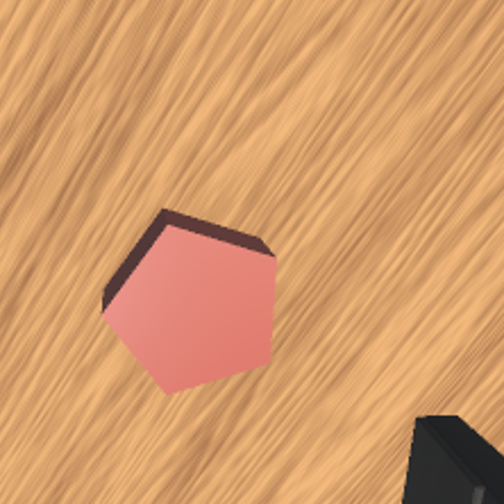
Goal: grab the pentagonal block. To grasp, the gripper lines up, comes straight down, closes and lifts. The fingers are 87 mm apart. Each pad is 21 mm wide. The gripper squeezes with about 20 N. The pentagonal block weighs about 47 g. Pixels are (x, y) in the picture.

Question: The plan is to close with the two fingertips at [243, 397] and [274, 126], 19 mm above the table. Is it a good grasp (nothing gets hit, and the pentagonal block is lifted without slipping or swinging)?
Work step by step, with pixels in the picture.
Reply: Way in: clear.
The fingers overlap it by 7 mm from their tips.
Width at the pads: 42 mm
Once gripped, the pads press on it about 20° from head-on.
Weight: about 47 g
Center of mass: [192, 300], 18 mm horizontally from the middle of where it's gripped
The pads can hold that.
Answer: Yes
